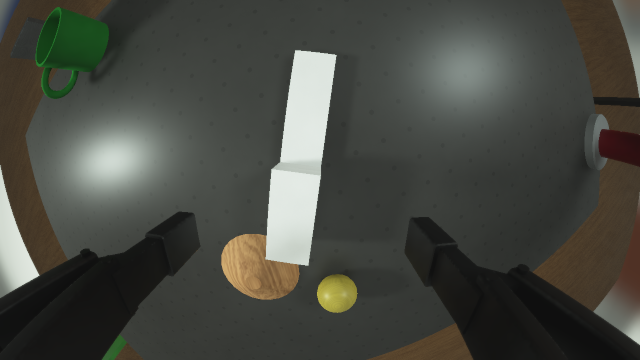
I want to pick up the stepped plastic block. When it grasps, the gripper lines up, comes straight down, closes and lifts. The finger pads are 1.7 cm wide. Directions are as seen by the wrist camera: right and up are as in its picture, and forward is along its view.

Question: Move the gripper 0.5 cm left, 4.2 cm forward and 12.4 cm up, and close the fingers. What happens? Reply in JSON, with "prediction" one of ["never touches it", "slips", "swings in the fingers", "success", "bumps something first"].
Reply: {"prediction": "never touches it"}
